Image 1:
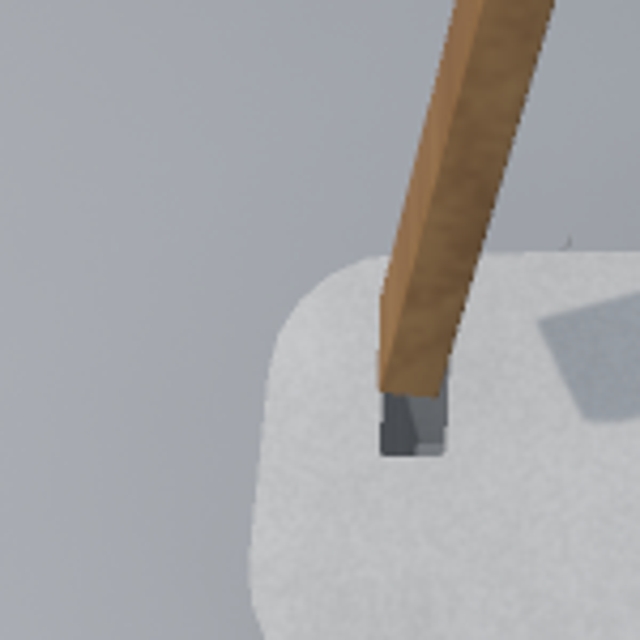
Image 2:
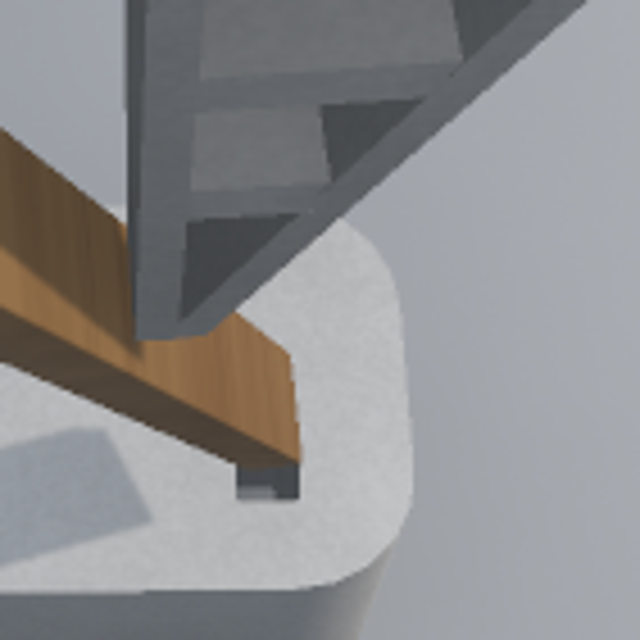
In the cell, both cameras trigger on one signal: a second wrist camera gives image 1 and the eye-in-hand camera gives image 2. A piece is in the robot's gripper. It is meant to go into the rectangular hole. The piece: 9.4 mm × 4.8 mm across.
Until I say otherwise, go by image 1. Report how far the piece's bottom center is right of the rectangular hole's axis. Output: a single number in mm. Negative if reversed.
+0.6

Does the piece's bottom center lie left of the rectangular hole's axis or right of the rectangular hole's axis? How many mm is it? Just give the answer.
right, 0.6 mm

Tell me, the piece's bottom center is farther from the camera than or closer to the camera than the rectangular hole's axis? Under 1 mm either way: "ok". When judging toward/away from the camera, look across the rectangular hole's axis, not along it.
ok

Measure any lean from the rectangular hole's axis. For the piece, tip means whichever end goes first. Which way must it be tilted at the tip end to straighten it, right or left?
right

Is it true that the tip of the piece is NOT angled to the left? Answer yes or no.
no

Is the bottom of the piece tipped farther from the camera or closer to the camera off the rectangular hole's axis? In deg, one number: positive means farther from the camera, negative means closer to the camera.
-10

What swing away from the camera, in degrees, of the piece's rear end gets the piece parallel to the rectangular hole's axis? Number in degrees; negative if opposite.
-10

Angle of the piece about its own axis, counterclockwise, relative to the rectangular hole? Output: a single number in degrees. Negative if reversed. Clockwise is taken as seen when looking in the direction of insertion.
+2

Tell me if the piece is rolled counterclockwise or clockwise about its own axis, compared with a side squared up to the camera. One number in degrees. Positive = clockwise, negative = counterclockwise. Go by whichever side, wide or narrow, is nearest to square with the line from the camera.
-12
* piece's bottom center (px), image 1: (408, 346)
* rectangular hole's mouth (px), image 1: (415, 396)
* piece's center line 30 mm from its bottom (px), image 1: (482, 76)
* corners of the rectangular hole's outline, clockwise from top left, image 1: (386, 339), (450, 339), (445, 456), (378, 456)
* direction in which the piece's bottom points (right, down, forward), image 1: [-0.19, 0.78, 0.60]
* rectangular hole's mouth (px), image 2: (265, 447)
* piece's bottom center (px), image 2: (268, 411)
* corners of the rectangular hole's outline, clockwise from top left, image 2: (231, 395), (294, 394), (301, 501), (236, 502)
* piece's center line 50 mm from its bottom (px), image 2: (112, 318)
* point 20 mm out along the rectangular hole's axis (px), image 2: (283, 352)
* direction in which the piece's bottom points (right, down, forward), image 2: [0.35, 0.12, 0.93]
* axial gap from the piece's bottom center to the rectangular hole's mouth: 9.1 mm
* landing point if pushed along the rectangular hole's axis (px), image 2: (260, 452)
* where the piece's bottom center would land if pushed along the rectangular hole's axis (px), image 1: (421, 391)
